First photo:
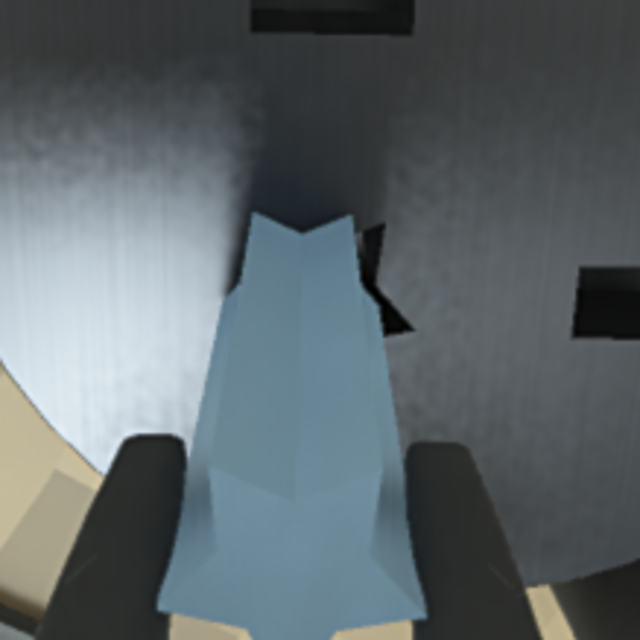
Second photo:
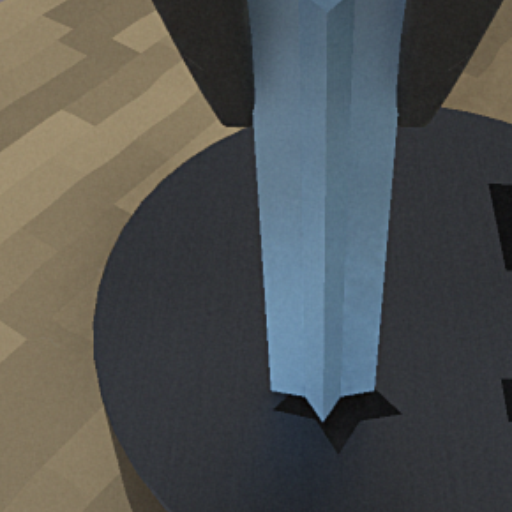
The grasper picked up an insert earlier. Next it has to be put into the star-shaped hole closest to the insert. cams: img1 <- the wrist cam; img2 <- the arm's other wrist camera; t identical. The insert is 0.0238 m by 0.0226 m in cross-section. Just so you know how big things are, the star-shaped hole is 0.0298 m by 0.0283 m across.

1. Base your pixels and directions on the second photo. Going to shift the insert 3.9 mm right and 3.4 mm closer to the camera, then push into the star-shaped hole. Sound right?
No. Tilt the insert's rear end 4° right and 3° closer to the camera, pivoting on its tip. Then make that move, and slide it straight in.
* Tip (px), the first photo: [300, 279]
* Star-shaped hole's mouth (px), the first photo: [322, 300]
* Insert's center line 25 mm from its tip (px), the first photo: [299, 327]
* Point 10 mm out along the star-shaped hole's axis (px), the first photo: [326, 323]
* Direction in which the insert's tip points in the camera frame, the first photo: [0.01, -0.39, 0.92]
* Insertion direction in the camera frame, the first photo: [-0.05, -0.44, 0.90]
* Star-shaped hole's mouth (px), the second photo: [337, 394]
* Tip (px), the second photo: [322, 376]
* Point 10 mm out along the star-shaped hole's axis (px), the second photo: [340, 369]
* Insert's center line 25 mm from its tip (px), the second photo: [323, 305]
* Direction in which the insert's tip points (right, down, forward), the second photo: [0.00, 0.70, 0.71]
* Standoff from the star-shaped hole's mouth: 1.1 mm
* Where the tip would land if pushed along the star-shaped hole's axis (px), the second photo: [322, 379]
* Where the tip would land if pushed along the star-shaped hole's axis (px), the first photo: [300, 276]
